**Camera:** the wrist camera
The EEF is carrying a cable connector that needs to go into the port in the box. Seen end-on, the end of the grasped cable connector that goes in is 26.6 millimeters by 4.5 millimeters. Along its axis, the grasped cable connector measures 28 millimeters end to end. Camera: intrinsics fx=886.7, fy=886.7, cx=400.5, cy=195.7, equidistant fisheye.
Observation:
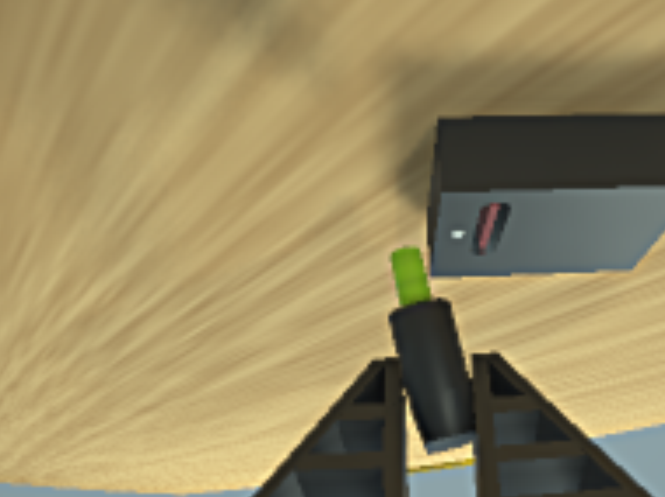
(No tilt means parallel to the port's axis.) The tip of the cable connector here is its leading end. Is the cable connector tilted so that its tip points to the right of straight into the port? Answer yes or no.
no

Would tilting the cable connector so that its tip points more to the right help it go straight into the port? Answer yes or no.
yes

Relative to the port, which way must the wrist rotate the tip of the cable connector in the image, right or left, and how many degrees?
Right, 11 degrees

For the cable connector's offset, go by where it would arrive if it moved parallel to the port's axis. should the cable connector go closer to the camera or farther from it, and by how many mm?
farther from the camera, 10.9 mm

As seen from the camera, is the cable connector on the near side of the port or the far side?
near

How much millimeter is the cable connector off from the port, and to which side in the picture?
13.7 mm to the left

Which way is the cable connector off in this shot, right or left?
It's off to the left.
